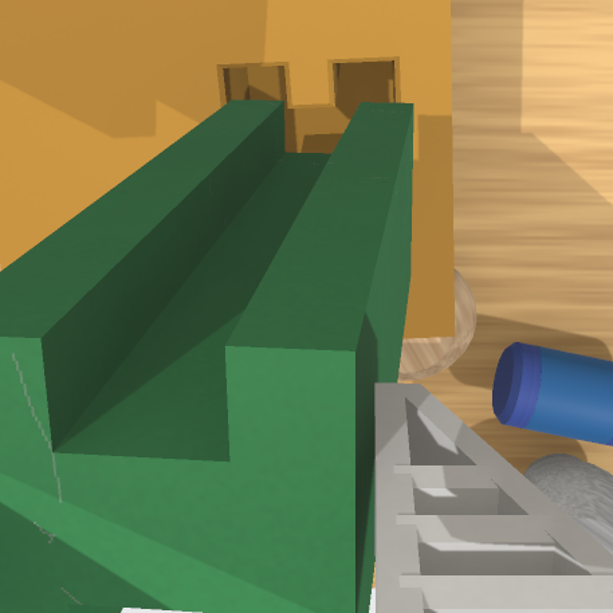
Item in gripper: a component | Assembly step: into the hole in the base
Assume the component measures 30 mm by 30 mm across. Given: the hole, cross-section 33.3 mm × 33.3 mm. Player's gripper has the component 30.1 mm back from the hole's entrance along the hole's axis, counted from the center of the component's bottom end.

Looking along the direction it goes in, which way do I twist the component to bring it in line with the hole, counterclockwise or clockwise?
Twist it 3° counterclockwise.
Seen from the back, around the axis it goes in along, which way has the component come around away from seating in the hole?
Clockwise
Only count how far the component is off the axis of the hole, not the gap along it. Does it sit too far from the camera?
No.
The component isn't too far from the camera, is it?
No, it isn't.
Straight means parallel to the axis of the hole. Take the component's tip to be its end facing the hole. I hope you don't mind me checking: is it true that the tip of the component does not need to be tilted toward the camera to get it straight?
No
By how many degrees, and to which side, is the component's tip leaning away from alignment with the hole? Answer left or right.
6 degrees, right
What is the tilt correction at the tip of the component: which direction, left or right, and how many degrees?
Left, 6°
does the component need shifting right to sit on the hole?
no
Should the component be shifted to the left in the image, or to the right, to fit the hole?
It should be shifted to the left.
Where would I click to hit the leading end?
(323, 189)
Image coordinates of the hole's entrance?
(314, 147)
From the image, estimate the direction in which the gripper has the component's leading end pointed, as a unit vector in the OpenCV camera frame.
[0.09, -0.28, 0.96]
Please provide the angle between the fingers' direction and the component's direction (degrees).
8
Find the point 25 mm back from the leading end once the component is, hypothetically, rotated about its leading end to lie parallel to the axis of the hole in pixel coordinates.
(315, 252)
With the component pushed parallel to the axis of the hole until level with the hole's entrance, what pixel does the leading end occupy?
(330, 135)
